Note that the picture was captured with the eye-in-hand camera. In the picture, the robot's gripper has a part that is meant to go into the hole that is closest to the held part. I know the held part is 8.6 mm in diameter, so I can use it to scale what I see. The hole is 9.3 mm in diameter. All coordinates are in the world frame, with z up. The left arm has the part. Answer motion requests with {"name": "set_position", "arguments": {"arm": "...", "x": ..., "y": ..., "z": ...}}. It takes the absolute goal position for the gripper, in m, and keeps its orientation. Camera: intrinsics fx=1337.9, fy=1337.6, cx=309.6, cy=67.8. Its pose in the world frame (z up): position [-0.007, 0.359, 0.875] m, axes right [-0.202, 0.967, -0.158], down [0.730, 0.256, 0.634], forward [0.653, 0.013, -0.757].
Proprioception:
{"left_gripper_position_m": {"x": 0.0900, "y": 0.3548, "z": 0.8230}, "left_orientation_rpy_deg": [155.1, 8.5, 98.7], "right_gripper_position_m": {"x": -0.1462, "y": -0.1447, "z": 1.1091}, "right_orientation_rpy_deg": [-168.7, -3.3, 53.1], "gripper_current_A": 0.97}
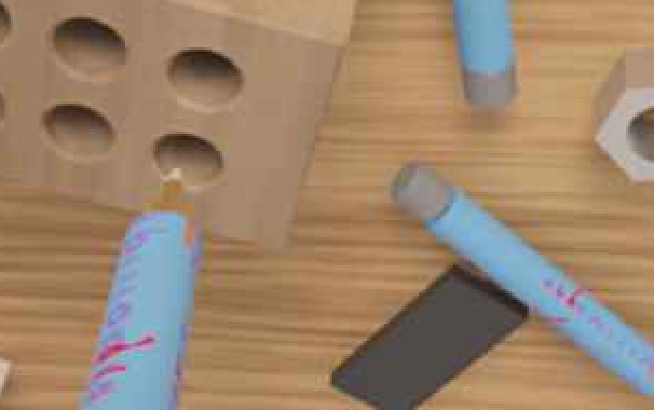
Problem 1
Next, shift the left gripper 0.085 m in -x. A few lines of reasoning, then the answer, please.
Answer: Now at {"x": 0.0900, "y": 0.3548, "z": 0.8230}
Move by {"x": -0.0850, "y": 0.0000, "z": 0.0000}
x: 0.0900 - 0.0850 = 0.0050
y: 0.3548 + 0.0000 = 0.3548
z: 0.8230 + 0.0000 = 0.8230
So: {"name": "set_position", "arguments": {"arm": "left", "x": 0.0050, "y": 0.3548, "z": 0.8230}}

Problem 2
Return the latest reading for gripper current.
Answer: 0.97 A
